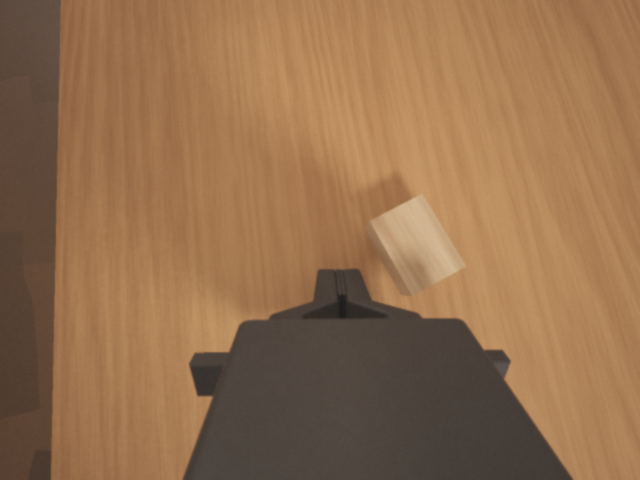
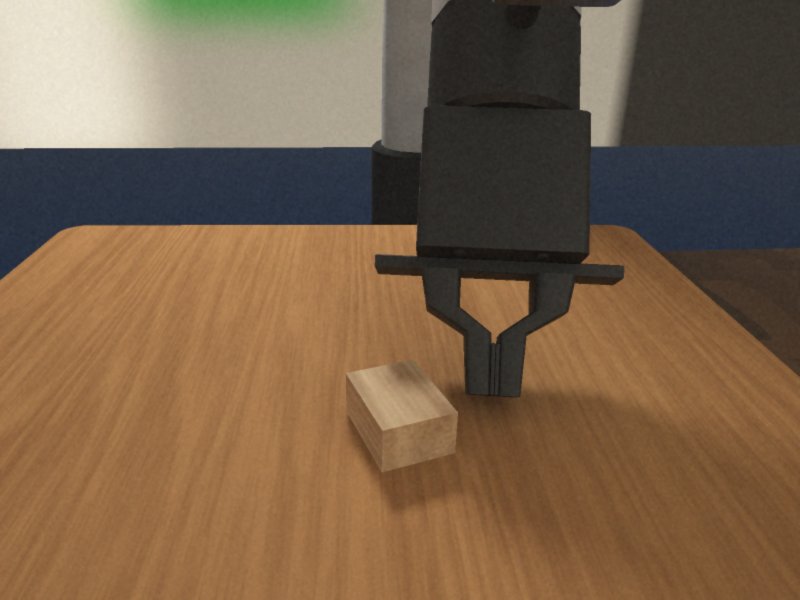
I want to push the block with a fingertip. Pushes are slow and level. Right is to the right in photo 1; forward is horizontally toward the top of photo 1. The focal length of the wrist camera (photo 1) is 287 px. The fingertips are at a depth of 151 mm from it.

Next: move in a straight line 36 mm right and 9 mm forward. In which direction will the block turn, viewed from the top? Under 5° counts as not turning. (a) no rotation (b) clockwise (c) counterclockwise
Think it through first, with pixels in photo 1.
The push goes from (338, 285) to (406, 268).
In photo 1, it goes mostly right.
The center of mass is at (411, 246).
The push's line passes below the center of mass.
Pushing right, below the center of mass, turns it counterclockwise.
Answer: c

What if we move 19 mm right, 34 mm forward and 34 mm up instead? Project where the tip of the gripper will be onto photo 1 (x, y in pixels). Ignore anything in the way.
(385, 202)

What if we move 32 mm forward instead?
(337, 226)

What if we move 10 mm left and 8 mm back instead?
(319, 300)

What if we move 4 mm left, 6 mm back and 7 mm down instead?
(330, 297)
